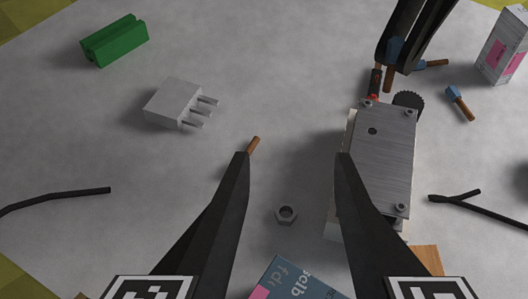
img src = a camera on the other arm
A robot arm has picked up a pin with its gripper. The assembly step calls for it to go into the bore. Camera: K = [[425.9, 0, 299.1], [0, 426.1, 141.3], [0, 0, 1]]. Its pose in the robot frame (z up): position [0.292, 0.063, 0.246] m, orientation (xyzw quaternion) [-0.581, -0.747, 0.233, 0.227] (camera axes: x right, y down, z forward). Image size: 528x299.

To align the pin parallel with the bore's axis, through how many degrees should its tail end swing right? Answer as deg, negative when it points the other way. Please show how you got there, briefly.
Tip at (386, 90)
30 mm back along its center line: (396, 47)
If it were straight, that would be at (399, 49)
The difference has a component of 4.0 px left
At about 1.94 px/mm, that's 4.0 / 1.94 = 2.1 mm
Its tail end leans asin(2.1 / 30) = 4° that way, so its tip points right
Final answer: +4
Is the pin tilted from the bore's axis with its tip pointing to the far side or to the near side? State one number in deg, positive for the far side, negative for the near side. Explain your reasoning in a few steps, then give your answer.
Tip at (386, 90)
30 mm back along its center line: (396, 47)
If it were straight, that would be at (399, 49)
The difference has a component of 1.0 px to the far side
At about 1.21 px/mm, that's 1.0 / 1.21 = 0.8 mm
Its tail end leans asin(0.8 / 30) = 2° that way, so its tip points to the near side
Final answer: -2
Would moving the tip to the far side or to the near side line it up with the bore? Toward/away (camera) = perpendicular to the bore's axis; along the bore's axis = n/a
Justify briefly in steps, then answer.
Tip at (386, 90), bore at (372, 131)
Gap along the axis ≈ 33.9 mm
Pushed straight in, it lands at (374, 127)
Its miss has a component of 3.8 px to the far side
Scale that way ≈ 1.18 px/mm
Offset = 3.8 / 1.18 = 3.2 mm
Final answer: Near side
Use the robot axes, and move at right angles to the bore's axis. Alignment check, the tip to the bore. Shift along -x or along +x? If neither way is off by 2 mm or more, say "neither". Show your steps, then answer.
Move right ≈ -0.6 mm, along [0.11, 0.99, 0.00]
Move to the far side ≈ -3.2 mm, along [-0.99, 0.11, 0.00]
x: -0.6 × 0.11 + -3.2 × -0.99 = 3.1 mm
Final answer: +x
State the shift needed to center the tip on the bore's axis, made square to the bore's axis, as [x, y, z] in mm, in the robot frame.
[3.2, -1.0, 0.0]
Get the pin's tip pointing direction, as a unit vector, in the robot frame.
[0.04, 0.06, -1.00]
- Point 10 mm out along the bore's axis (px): (375, 120)
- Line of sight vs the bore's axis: 41°
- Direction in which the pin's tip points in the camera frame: [-0.01, 0.65, 0.76]
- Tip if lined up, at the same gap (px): (384, 93)
